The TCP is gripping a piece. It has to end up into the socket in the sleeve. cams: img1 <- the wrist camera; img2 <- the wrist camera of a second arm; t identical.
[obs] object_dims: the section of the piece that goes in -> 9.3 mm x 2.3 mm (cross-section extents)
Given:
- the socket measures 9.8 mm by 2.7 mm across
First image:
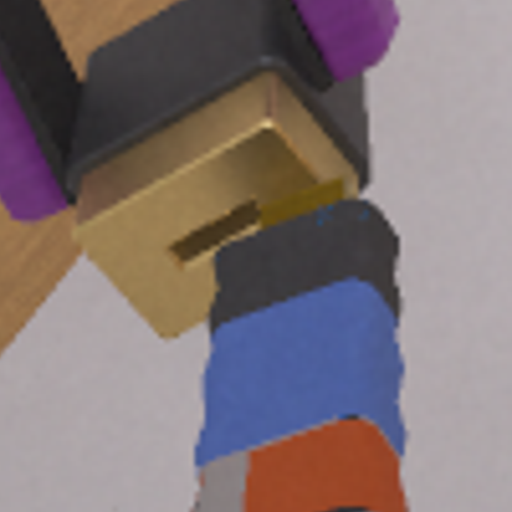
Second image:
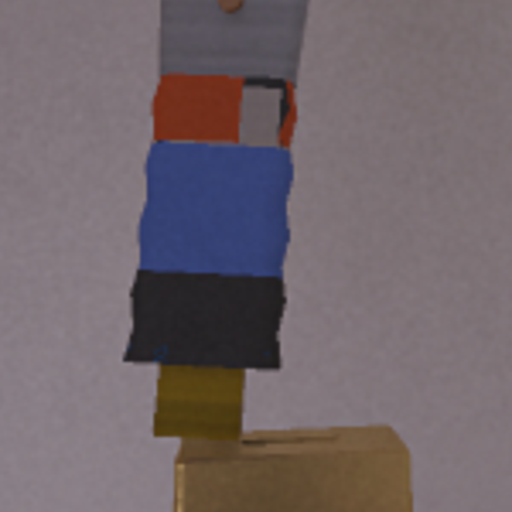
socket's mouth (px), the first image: (217, 235)
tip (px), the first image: (308, 197)
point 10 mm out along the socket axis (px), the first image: (213, 311)
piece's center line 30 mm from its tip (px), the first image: (299, 472)
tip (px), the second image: (196, 437)
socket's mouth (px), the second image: (290, 440)
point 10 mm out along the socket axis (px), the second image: (289, 338)
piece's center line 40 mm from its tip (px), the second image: (229, 64)
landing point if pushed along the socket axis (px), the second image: (196, 443)
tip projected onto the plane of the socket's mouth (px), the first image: (308, 193)

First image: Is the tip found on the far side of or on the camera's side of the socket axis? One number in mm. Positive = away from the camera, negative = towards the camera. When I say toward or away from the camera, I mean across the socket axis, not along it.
-4.9

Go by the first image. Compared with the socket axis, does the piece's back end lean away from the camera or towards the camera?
away

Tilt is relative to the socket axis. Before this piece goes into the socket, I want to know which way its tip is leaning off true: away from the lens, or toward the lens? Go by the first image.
Toward the lens

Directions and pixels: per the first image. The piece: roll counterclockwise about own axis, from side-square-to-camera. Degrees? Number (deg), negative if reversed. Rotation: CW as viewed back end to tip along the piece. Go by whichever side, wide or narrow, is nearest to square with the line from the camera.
+28

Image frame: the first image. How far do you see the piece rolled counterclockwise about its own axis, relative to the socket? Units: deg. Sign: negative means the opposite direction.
-7

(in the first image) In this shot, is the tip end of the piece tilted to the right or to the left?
It's tilted to the right.

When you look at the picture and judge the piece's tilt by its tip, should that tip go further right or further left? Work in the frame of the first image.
The tip should go further left.

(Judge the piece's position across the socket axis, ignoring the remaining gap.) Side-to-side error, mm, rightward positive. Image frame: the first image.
8.8 mm

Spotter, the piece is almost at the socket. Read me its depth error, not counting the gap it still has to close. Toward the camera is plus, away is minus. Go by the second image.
-0.9 mm
